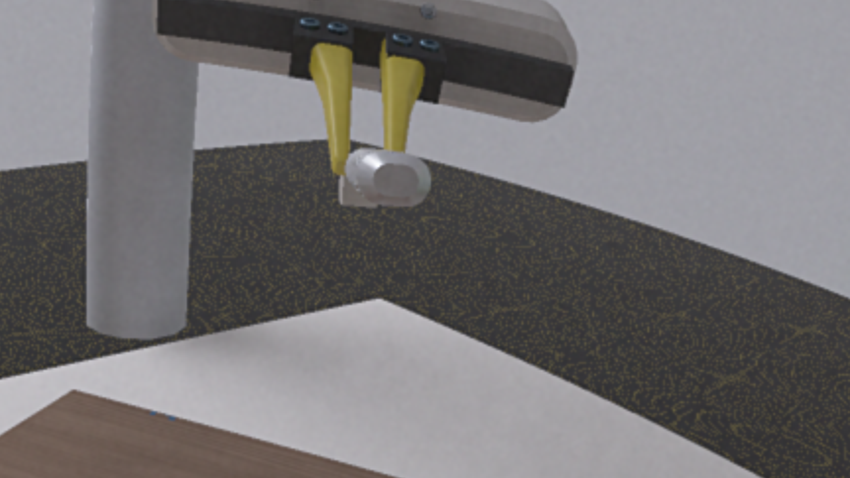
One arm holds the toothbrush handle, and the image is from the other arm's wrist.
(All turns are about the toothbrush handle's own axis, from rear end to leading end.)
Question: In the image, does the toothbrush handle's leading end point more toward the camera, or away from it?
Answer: toward
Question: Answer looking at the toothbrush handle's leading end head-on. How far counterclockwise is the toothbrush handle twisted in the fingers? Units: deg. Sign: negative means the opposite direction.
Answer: 6.3
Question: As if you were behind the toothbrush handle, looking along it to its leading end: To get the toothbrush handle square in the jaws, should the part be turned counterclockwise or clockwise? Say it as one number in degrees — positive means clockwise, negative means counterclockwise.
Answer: -6.3
